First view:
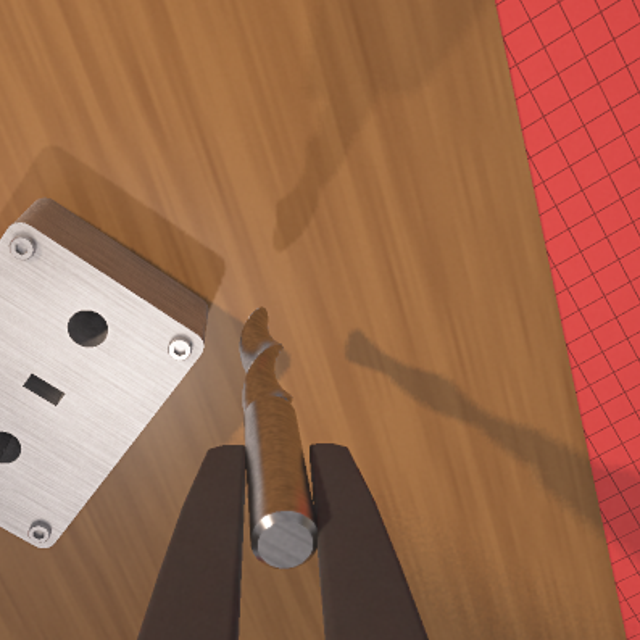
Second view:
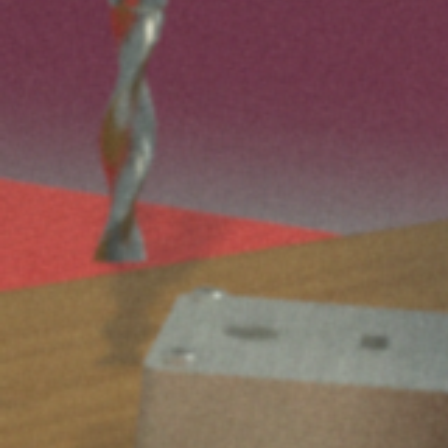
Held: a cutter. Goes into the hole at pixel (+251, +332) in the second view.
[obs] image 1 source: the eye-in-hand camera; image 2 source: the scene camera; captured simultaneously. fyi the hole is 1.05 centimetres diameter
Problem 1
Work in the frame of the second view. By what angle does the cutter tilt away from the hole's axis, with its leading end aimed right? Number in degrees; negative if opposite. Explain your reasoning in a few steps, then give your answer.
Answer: Leading end at (118, 260)
30 mm back along its center line: (130, 102)
If it were straight, that would be at (137, 103)
The difference has a component of 6.8 px left
At about 5.55 px/mm, that's 6.8 / 5.55 = 1.2 mm
Its rear end leans asin(1.2 / 30) = 2° that way, so its leading end points right
Final answer: 2

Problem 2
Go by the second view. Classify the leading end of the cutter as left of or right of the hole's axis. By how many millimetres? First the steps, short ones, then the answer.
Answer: Leading end at (118, 260), hole at (251, 332)
Gap along the axis ≈ 3.6 mm
Pushed straight in, it lands at (116, 279)
Its miss has a component of 140.0 px left
Scale that way ≈ 5.68 px/mm
Offset = 140.0 / 5.68 = 24.6 mm
Final answer: 24.6 mm left

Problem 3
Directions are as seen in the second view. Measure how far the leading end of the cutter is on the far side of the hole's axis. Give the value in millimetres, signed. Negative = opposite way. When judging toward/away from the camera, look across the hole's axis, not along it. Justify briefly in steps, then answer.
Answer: The second view: leading end at (118, 260), hole at (251, 332)
The first view: leading end at (258, 325), hole at (87, 328)
Let g be the gap along the axis, d the offset away from the second view's camera, and s the offset to the right in the second view
s ≈ -24.6 mm
In the second view it looks 11.8 mm out along the axis: 0.97 g + 0.23 d + 0.01 s = 11.8
In the first view it looks 37.6 mm across the axis (right is positive): 1.0 d - 0.07 s = 37.6
Solving: g = 3.9 mm, d = 35.9 mm
Final answer: 35.9

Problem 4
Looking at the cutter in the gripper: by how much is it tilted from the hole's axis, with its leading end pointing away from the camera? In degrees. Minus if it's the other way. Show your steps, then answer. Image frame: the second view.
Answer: If it were straight, the cutter would be seen about 78° from end-on
It's seen about 79° from end-on
Its rear end leans 79 - 78 = 1° away from the camera, so its leading end points towards the camera
Final answer: -1
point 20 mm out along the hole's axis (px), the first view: (70, 363)
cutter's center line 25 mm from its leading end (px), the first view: (263, 367)
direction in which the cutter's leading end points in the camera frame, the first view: [-0.05, -0.31, 0.95]
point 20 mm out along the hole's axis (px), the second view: (264, 221)
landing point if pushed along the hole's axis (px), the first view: (258, 319)

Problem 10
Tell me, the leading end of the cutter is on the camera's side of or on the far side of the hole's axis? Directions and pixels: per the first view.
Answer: camera's side

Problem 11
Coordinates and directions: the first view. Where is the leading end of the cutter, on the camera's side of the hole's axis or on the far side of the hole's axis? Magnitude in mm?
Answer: 13.0 mm to the camera's side

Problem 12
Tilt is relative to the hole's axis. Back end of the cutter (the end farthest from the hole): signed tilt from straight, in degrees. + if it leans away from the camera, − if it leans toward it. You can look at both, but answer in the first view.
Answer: -2°

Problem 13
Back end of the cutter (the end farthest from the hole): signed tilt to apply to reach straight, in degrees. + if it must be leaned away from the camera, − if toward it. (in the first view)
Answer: 2°
